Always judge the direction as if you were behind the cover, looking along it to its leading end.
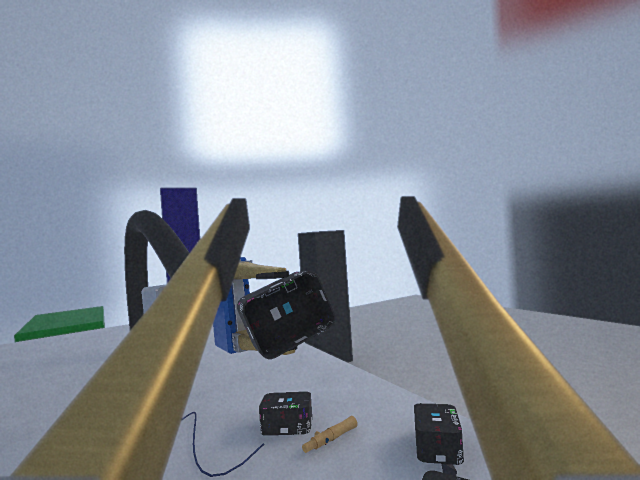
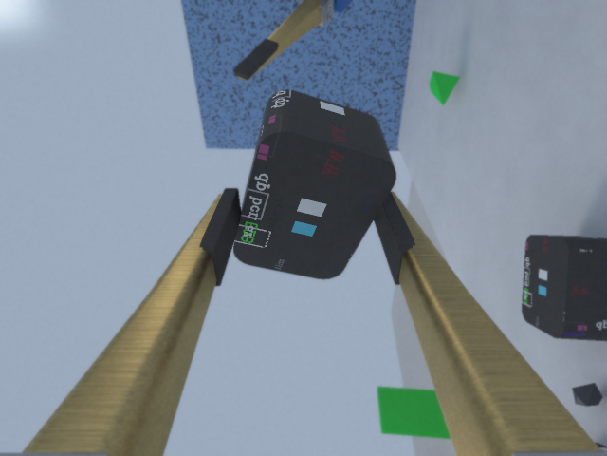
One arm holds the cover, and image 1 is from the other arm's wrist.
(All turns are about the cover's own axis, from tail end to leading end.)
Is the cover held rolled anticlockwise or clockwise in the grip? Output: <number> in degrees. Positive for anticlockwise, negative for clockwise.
-18.0
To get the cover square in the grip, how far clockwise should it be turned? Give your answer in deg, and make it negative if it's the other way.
-18.0
